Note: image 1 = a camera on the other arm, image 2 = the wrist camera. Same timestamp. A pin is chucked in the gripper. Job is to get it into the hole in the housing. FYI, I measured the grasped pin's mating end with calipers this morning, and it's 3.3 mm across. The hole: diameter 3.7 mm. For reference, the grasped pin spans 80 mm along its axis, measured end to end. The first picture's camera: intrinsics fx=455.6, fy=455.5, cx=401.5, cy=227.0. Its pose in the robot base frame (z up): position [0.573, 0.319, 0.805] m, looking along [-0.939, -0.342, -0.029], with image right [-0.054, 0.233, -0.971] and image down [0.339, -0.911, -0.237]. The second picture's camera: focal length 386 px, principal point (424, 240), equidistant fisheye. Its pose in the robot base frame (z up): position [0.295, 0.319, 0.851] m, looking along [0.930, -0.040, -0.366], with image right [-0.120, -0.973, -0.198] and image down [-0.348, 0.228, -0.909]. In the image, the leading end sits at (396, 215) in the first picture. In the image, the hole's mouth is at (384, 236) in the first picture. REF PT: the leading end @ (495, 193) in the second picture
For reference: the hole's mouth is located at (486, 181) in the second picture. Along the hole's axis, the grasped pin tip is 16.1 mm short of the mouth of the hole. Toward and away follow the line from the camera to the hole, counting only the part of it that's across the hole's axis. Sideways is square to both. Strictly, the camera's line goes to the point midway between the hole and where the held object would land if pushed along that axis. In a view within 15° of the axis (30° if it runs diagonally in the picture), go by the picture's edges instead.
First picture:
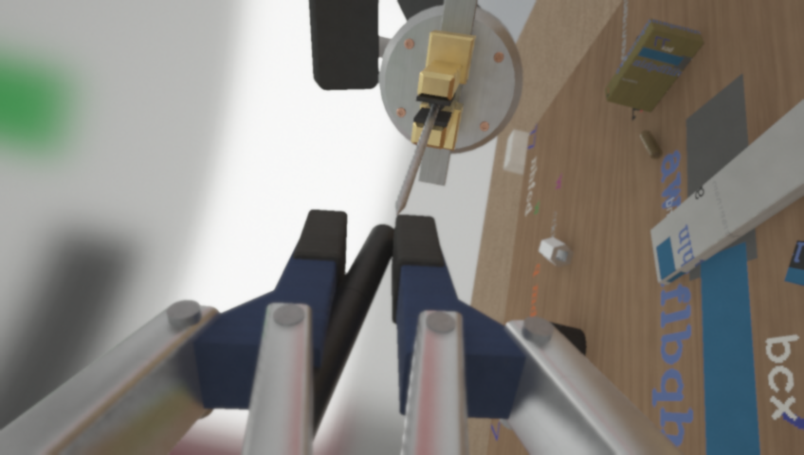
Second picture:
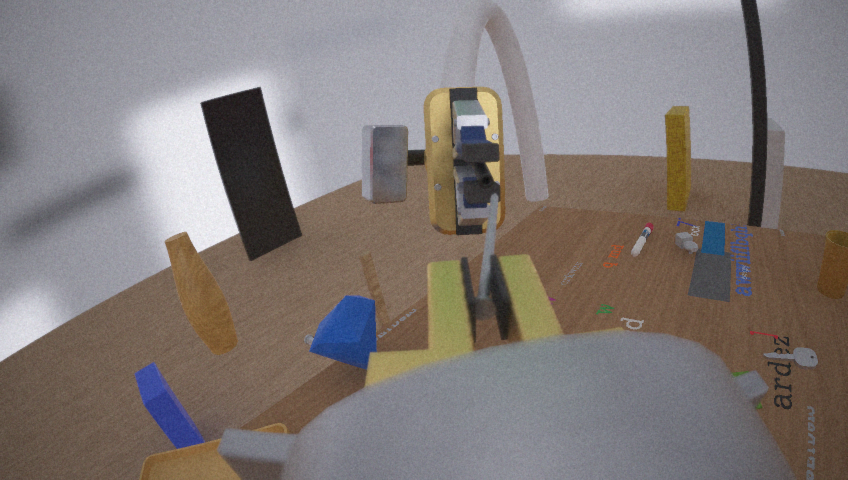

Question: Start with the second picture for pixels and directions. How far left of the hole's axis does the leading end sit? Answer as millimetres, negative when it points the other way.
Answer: -1
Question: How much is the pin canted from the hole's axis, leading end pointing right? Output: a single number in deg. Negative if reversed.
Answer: 11
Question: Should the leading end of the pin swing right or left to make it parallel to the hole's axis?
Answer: left
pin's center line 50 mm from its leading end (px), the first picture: (425, 134)
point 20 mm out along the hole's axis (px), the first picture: (399, 204)
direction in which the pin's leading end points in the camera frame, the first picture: [-0.20, 0.61, -0.77]
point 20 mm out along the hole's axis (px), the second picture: (493, 197)
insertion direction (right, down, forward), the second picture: [0.00, -0.47, 0.88]
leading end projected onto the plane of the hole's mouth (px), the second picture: (489, 181)
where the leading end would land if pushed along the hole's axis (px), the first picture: (383, 241)
